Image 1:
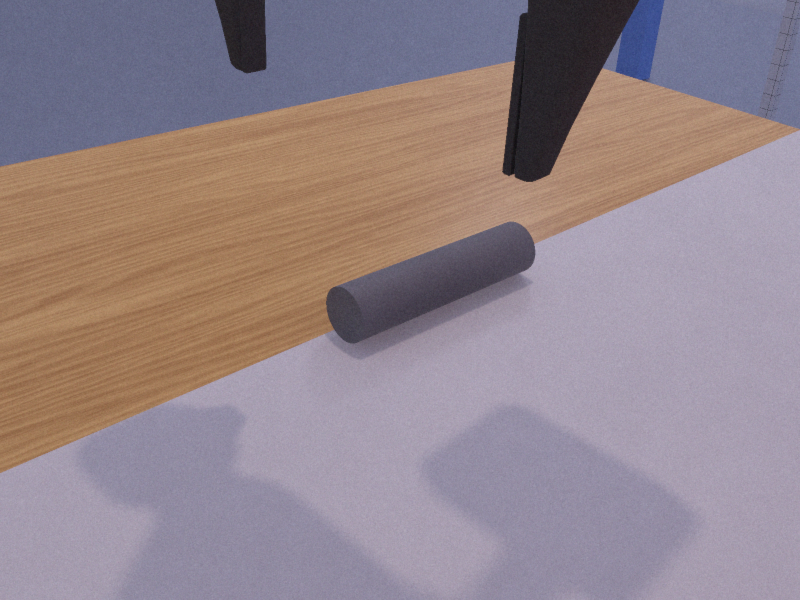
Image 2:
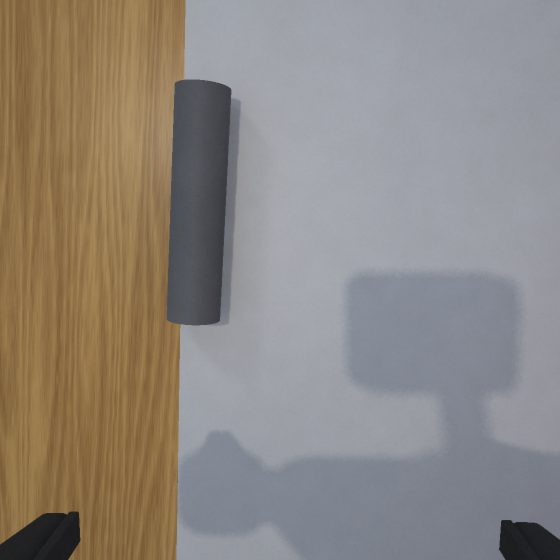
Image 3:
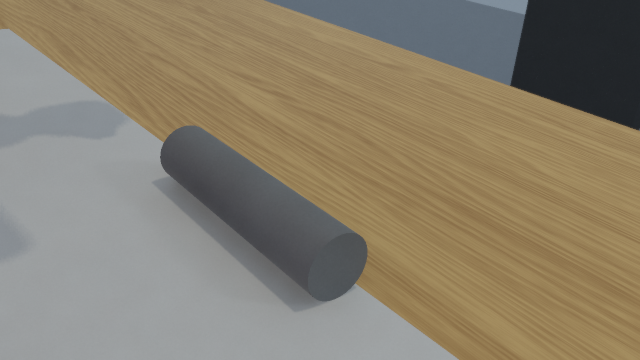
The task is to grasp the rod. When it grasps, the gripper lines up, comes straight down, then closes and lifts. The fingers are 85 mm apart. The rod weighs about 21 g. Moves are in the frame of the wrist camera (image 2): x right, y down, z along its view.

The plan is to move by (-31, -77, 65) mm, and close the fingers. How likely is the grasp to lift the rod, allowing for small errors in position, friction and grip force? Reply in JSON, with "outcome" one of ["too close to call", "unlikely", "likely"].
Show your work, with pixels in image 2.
Open fingertips: (70, 202) and (320, 203)
Their height above the table: 17 mm
Way in: clear.
The fingers overlap it by 2 mm from their tips.
They meet a corner or a slope.
That's too steep for friction to hold.
Answer: {"outcome": "unlikely"}

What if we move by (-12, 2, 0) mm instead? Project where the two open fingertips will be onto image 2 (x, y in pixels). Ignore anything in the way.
(24, 536) and (441, 545)

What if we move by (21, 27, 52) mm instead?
(216, 527) and (488, 532)
